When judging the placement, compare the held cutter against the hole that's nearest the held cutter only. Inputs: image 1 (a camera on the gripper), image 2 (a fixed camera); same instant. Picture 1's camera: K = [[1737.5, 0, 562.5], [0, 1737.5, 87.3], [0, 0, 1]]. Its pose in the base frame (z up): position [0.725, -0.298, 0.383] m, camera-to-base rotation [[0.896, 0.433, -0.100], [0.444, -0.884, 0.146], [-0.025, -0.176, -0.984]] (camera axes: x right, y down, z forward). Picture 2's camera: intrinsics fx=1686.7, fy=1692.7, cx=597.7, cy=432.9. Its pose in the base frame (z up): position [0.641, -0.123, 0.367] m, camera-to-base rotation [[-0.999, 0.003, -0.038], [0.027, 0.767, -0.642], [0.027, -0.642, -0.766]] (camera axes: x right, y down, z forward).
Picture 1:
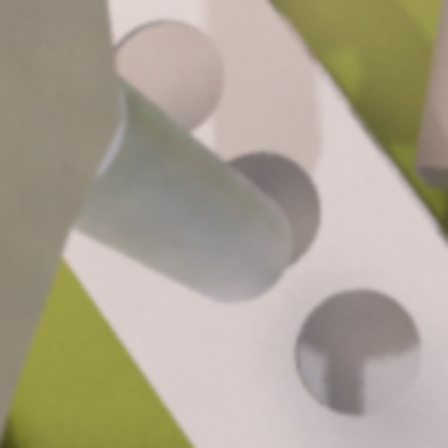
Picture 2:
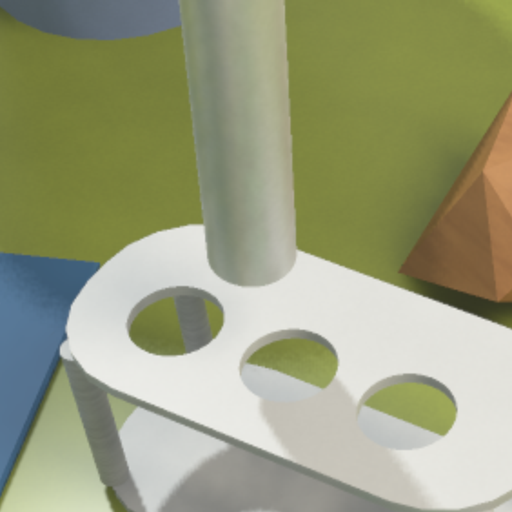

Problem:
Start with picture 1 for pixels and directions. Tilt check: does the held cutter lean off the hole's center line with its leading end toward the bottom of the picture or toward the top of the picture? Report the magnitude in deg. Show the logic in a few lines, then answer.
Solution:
Leading end at (238, 247)
30 mm back along its center line: (156, 194)
If it were straight, that would be at (170, 220)
The difference has a component of 26.1 px toward the top of the picture
At about 10.68 px/mm, that's 26.1 / 10.68 = 2.4 mm
Its back end leans asin(2.4 / 30) = 5° that way, so its leading end points toward the bottom of the picture
Final answer: 5° down
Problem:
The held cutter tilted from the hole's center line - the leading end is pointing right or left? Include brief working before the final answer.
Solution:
Leading end at (238, 247)
30 mm back along its center line: (156, 194)
If it were straight, that would be at (170, 220)
The difference has a component of 15.4 px left
At about 10.64 px/mm, that's 15.4 / 10.64 = 1.4 mm
Its back end leans asin(1.4 / 30) = 3° that way, so its leading end points right
Final answer: Right
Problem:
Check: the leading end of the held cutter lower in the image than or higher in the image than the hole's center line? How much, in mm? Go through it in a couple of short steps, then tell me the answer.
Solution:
Leading end at (238, 247), hole at (259, 213)
Gap along the axis ≈ 17.8 mm
Pushed straight in, it lands at (268, 260)
Its miss has a component of 46.6 px toward the bottom of the picture
Scale that way ≈ 8.29 px/mm
Offset = 46.6 / 8.29 = 5.6 mm
Final answer: 5.6 mm lower
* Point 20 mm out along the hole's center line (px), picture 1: (223, 194)
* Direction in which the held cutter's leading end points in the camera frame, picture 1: [0.07, 0.25, 0.96]
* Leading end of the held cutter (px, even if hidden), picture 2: (252, 260)
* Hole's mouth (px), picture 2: (288, 364)
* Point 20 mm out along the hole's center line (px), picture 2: (273, 270)
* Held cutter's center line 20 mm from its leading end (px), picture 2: (244, 160)
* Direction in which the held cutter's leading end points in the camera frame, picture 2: [-0.11, 0.60, 0.79]
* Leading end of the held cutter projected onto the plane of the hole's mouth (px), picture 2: (267, 343)
